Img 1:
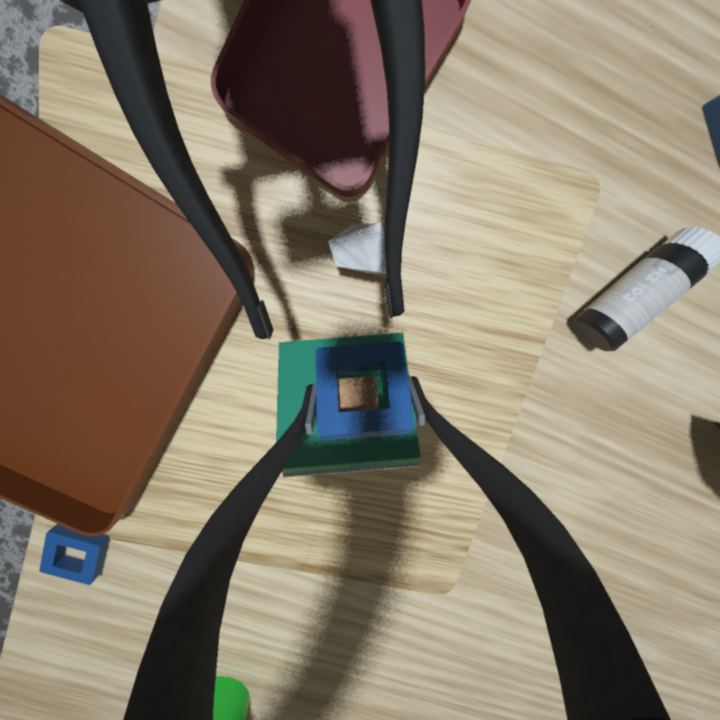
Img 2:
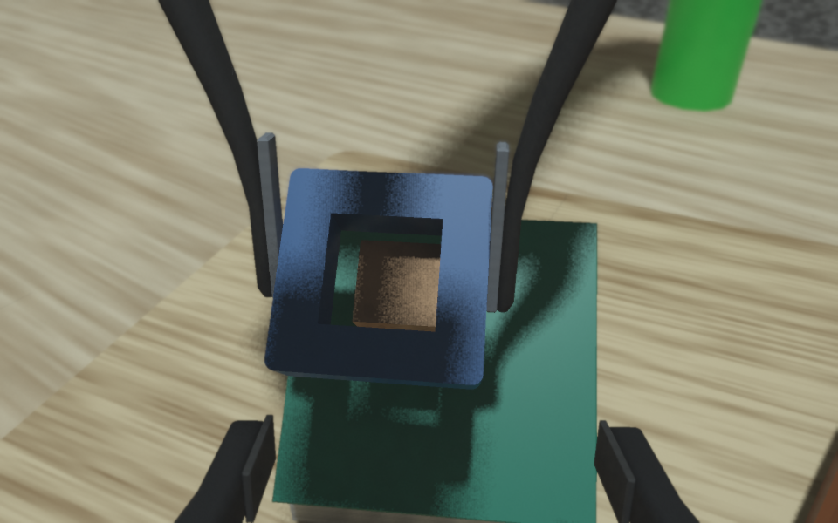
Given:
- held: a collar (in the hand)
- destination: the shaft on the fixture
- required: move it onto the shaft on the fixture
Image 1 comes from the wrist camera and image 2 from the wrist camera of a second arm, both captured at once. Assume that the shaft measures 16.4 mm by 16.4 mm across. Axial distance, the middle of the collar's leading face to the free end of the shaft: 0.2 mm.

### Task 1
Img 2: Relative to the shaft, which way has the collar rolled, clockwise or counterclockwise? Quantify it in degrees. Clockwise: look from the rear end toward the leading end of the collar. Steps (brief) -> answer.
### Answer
Across its leading end, its midline runs from x=292, y=278 to x=486, y=289
Matched to the shaft, that would run from x=292, y=278 to x=486, y=289
So it's rolled about 0°
Final answer: 0°
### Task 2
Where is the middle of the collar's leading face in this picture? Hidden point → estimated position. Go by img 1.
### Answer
x=362, y=393
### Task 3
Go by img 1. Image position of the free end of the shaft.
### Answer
x=358, y=395
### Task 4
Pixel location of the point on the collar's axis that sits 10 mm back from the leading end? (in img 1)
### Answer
x=362, y=386
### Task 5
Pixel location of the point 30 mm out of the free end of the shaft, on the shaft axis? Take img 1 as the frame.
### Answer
x=355, y=369
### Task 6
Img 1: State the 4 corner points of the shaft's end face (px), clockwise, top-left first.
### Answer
x=339, y=379, x=375, y=376, x=379, y=411, x=340, y=415
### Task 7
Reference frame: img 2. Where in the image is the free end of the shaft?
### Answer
x=398, y=282
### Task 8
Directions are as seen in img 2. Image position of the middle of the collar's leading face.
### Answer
x=387, y=283
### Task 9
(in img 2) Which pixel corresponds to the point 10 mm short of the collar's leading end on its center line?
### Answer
x=381, y=271
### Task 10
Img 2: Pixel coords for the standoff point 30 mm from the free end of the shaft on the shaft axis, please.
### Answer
x=378, y=235
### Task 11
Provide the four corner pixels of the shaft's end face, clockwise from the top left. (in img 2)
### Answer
x=360, y=239, x=443, y=244, x=437, y=326, x=352, y=321
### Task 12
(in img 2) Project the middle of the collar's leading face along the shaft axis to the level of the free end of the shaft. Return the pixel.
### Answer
x=388, y=284
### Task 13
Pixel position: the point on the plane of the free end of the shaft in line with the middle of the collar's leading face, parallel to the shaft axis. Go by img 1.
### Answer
x=362, y=393
